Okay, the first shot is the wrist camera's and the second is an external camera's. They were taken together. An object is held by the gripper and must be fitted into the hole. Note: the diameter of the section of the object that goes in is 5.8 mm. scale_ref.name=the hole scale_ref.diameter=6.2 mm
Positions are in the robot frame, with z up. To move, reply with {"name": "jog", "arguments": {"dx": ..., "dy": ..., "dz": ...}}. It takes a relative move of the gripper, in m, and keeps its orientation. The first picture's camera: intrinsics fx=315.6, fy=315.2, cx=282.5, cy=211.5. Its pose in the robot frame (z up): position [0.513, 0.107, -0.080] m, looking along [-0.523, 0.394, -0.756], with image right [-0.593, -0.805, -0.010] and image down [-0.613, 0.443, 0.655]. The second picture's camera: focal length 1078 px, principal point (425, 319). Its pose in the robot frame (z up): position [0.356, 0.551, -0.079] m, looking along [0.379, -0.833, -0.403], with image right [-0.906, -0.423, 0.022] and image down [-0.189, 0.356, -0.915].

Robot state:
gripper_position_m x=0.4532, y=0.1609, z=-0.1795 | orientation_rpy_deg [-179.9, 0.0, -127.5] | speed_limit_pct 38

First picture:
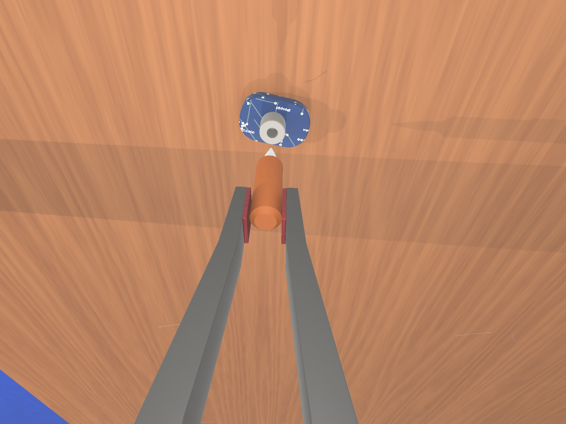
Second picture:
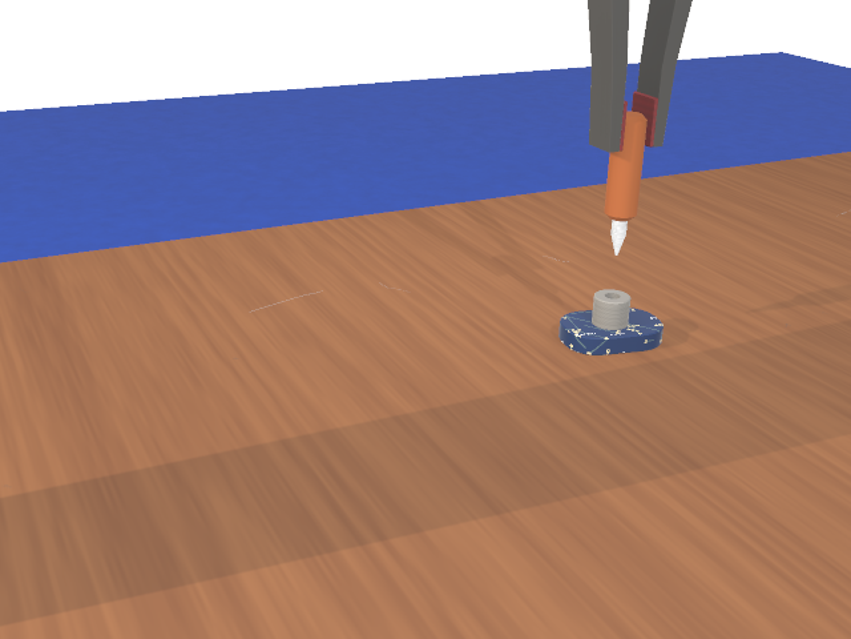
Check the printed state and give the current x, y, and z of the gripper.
x=0.4532, y=0.1609, z=-0.1795

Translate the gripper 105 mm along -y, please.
{"name": "jog", "arguments": {"dx": 0.0000, "dy": -0.1050, "dz": 0.0000}}
